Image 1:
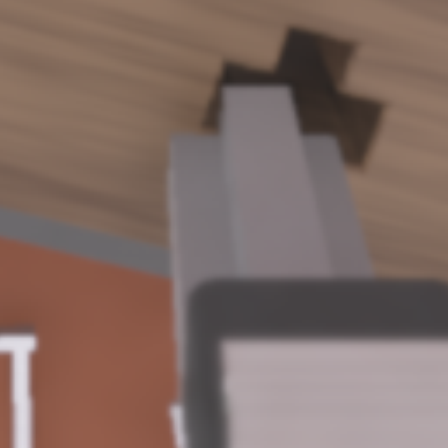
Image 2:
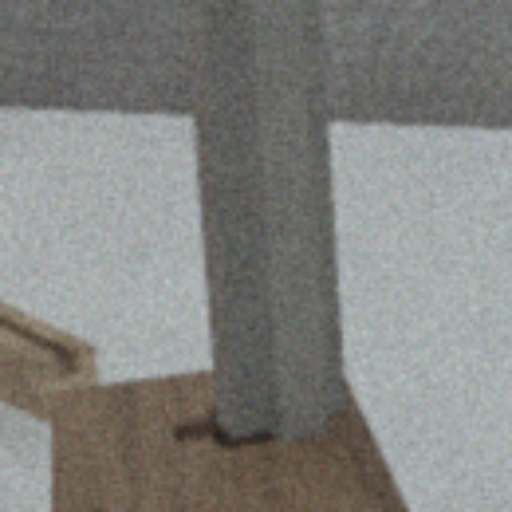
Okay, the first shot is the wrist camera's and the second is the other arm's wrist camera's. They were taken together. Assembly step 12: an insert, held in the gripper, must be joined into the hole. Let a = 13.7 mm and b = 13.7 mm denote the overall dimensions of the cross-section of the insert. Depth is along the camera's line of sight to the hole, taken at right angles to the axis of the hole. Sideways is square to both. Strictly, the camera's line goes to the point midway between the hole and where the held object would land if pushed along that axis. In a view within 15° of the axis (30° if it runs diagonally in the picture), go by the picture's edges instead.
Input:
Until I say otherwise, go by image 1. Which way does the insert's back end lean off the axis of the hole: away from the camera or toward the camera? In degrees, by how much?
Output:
2° toward
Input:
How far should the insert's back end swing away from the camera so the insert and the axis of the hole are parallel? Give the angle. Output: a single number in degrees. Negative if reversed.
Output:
2
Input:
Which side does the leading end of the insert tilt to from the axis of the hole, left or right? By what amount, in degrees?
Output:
3° right
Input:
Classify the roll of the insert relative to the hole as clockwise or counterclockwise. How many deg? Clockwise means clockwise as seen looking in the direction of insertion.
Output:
15° counterclockwise
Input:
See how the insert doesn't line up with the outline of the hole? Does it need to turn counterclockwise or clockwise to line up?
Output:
clockwise
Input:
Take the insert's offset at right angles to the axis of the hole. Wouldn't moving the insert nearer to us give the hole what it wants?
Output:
Yes
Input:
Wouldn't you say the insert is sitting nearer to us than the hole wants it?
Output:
No
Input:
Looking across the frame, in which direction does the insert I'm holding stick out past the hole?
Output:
To the left.
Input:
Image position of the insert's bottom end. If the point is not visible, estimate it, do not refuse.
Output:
[250, 164]
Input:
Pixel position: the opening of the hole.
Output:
[295, 116]
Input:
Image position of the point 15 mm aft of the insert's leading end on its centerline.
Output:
[261, 229]
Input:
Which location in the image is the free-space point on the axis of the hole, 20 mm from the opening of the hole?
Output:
[330, 205]
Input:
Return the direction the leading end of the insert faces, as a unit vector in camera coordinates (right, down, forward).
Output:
[0.04, -0.50, 0.86]
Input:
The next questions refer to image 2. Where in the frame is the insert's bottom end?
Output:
[282, 419]
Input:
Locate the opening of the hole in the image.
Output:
[238, 422]
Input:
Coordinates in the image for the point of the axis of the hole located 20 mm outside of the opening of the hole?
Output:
[225, 253]
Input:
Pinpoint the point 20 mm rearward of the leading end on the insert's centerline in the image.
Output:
[270, 252]
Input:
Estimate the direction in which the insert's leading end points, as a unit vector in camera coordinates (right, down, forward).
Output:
[0.03, 0.98, 0.19]
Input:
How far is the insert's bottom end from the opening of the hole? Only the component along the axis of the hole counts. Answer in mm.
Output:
0.5 mm
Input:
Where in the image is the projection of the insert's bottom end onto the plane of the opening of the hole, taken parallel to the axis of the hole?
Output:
[282, 423]
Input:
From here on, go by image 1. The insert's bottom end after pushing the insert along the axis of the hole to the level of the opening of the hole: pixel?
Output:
[249, 162]
